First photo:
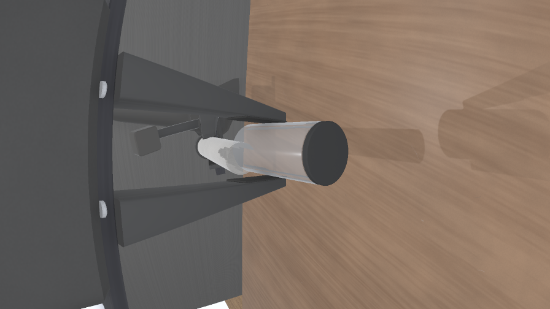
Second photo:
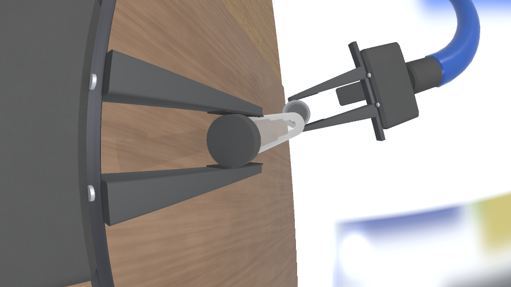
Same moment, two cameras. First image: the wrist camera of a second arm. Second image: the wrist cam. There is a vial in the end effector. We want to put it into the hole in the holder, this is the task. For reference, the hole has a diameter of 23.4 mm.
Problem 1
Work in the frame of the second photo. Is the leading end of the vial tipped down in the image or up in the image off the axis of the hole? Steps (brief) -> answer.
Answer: Leading end at (293, 124)
50 mm back along its center line: (275, 129)
If it were straight, that would be at (291, 126)
The difference has a component of 2.6 px down in the image
At about 1.42 px/mm, that's 2.6 / 1.42 = 1.8 mm
Its rear end leans asin(1.8 / 50) = 2° that way, so its leading end points up in the image
Final answer: up

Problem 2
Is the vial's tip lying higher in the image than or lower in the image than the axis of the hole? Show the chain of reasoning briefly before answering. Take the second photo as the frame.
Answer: Leading end at (293, 124), hole at (296, 114)
Gap along the axis ≈ 21.3 mm
Pushed straight in, it lands at (293, 123)
Its miss has a component of 9.5 px down in the image
Scale that way ≈ 1.03 px/mm
Offset = 9.5 / 1.03 = 9.2 mm
Final answer: lower

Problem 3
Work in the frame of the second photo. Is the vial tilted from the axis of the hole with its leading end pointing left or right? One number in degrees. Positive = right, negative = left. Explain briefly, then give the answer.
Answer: Leading end at (293, 124)
50 mm back along its center line: (275, 129)
If it were straight, that would be at (291, 126)
The difference has a component of 16.1 px left
At about 1.42 px/mm, that's 16.1 / 1.42 = 11.3 mm
Its rear end leans asin(11.3 / 50) = 13° that way, so its leading end points right
Final answer: 13
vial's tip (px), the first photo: (241, 158)
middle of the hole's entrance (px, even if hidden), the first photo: (253, 147)
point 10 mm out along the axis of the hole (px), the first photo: (244, 147)
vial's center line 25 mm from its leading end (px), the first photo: (231, 155)
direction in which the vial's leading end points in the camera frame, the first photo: [0.42, 0.08, -0.90]
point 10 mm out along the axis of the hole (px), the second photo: (296, 113)
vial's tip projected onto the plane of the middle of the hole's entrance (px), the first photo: (260, 161)
